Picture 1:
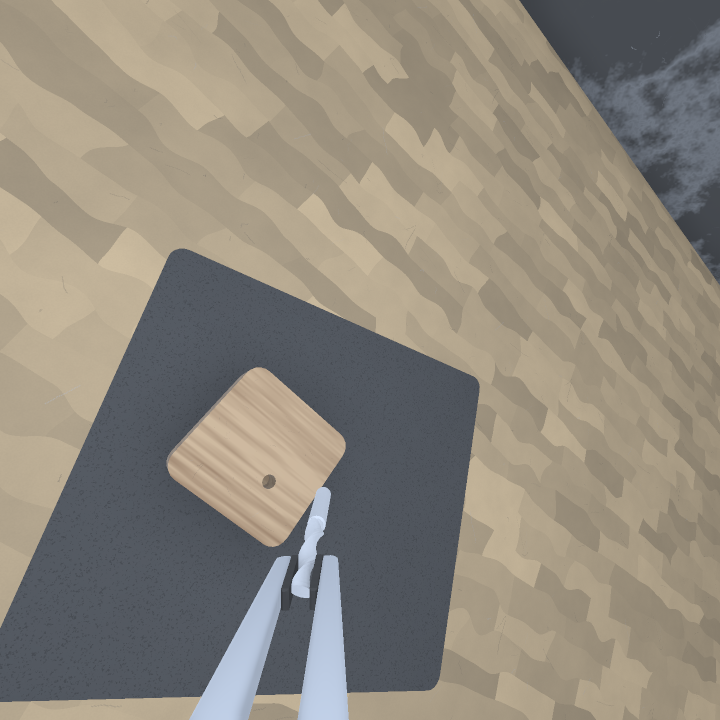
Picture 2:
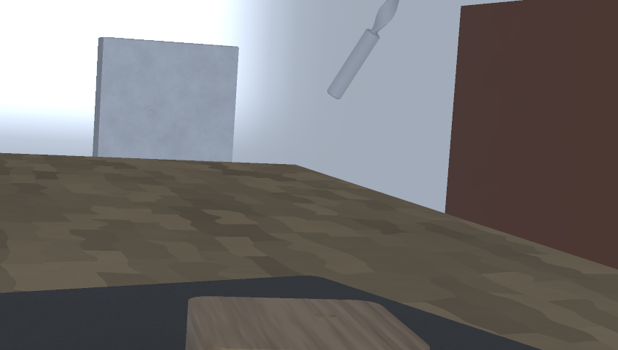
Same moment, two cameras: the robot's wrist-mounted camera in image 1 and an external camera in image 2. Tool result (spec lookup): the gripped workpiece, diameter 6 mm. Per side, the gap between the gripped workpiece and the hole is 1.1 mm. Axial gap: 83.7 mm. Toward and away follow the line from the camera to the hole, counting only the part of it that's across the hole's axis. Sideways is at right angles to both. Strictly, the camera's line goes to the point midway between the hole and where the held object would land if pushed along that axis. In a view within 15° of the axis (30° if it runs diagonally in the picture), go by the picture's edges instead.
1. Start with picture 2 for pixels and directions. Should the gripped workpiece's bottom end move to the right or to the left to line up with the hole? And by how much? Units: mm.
Right, 2.6 mm
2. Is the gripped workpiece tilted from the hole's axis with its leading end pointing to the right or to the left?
Left
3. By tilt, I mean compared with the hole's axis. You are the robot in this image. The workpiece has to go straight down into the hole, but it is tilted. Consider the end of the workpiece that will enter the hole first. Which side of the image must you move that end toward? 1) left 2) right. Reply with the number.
2
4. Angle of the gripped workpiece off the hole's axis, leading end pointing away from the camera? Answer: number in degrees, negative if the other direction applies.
9
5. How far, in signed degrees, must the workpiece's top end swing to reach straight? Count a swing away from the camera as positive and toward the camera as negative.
+9°
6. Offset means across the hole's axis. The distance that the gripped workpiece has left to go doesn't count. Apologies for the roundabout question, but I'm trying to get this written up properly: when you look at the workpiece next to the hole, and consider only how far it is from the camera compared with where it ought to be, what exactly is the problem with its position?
It's too close to the camera
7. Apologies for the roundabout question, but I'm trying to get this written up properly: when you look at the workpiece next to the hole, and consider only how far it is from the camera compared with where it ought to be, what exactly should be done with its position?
Move it farther from the camera
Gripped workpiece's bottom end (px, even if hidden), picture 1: [323, 493]
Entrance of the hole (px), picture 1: [269, 481]
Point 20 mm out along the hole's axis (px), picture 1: [278, 486]
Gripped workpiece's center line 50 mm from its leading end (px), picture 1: [307, 563]
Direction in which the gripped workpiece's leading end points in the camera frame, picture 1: [-0.01, -0.01, 1.00]
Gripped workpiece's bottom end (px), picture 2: [332, 95]
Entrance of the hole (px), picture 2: [324, 315]
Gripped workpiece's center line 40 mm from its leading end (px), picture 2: [392, 4]
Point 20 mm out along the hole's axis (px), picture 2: [328, 263]
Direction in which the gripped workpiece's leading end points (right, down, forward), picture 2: [-0.53, 0.82, 0.22]
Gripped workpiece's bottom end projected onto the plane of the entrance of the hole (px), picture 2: [317, 317]
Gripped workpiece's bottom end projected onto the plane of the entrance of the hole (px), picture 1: [268, 472]
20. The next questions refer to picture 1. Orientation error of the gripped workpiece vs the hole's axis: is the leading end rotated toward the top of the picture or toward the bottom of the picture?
Up
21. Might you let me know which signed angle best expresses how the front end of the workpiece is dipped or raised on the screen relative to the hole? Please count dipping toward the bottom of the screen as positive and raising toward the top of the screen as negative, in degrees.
-21°
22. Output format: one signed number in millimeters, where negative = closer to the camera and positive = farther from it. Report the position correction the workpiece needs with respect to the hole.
2.8
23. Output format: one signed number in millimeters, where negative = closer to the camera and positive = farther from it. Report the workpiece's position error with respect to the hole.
-2.8
